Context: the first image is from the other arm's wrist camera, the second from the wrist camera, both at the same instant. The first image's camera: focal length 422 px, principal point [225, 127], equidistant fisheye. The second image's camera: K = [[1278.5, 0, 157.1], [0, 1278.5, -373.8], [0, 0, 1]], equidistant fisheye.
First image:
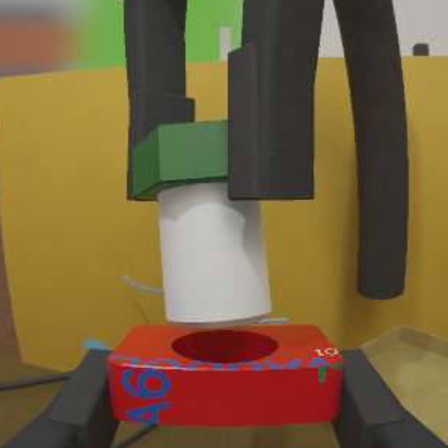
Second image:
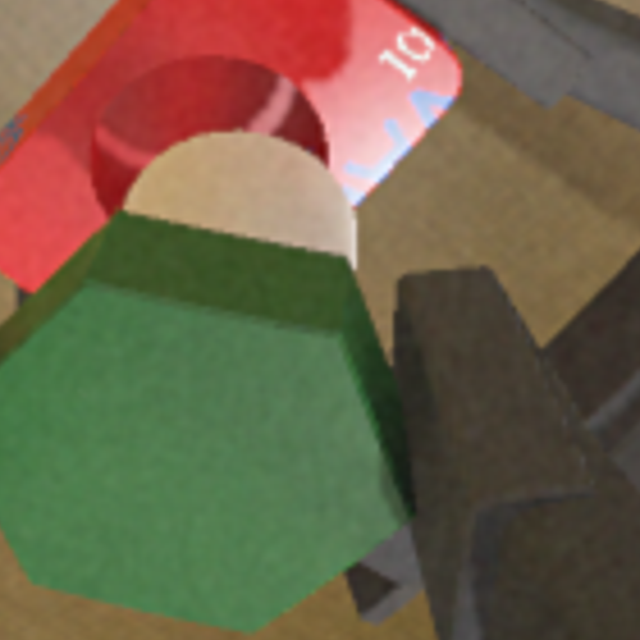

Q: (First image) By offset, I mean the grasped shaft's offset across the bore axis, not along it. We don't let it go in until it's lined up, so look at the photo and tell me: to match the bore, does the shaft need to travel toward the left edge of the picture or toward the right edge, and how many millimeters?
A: Toward the right edge, 1.6 mm
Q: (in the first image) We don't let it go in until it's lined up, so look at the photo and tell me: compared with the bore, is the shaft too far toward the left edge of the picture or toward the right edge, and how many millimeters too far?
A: Toward the left edge, 1.6 mm
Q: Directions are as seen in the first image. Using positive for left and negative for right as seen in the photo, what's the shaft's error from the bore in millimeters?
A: +1.6 mm
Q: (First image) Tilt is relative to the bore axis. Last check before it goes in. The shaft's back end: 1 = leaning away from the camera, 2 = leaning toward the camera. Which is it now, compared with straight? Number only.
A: 1
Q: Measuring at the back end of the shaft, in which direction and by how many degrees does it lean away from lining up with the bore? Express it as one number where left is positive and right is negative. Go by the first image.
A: +4.9°
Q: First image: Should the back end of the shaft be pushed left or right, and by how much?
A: Right, 4.9°
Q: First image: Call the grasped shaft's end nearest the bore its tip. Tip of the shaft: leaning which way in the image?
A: Right
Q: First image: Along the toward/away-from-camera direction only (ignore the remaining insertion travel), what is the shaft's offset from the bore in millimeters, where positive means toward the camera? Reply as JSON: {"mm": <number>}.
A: {"mm": 6.1}
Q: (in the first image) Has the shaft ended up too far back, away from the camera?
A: No
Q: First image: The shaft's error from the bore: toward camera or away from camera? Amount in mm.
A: Toward camera, 6.1 mm.
